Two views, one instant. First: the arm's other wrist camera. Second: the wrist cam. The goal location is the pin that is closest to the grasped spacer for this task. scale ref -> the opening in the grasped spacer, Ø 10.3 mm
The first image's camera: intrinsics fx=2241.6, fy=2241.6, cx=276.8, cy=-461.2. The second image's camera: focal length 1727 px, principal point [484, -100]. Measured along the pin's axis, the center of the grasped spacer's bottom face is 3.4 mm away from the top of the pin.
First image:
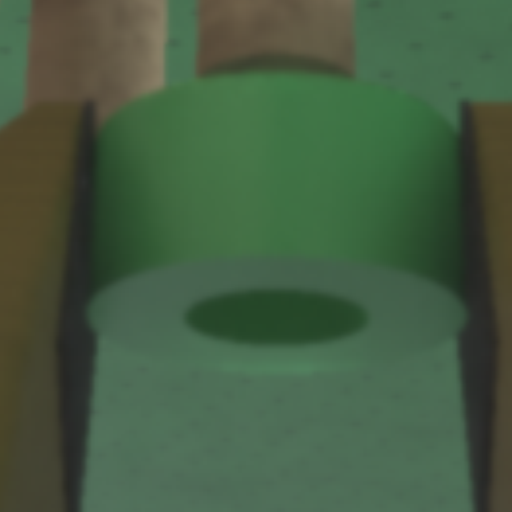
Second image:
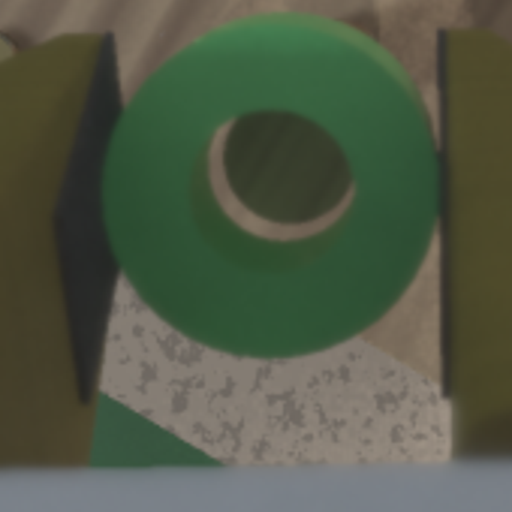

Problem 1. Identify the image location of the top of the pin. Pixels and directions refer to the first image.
[275, 85]

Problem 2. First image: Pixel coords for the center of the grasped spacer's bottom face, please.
[277, 141]

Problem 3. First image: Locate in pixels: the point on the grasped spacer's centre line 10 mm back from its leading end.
[276, 316]

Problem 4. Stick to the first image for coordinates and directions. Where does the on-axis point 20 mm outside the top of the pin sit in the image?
[275, 440]

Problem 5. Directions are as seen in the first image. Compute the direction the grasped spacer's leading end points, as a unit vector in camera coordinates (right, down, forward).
[0.00, -0.81, 0.59]

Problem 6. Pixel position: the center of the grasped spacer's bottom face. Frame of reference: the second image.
[284, 165]

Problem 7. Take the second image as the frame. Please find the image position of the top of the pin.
[290, 157]

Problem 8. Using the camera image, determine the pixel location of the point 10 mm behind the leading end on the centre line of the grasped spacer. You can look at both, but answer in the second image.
[271, 191]

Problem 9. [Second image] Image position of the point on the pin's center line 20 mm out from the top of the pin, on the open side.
[262, 213]

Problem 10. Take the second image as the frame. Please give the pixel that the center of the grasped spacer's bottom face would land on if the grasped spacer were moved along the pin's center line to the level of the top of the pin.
[288, 156]

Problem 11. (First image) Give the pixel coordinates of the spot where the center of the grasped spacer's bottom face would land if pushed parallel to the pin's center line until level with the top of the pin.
[277, 86]

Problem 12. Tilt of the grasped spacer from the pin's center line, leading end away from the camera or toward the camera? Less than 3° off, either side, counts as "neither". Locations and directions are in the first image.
neither

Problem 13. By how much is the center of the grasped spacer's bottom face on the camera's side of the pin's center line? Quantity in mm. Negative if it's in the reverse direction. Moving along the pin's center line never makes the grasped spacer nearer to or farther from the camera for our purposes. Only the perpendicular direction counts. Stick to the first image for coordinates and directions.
-0.1
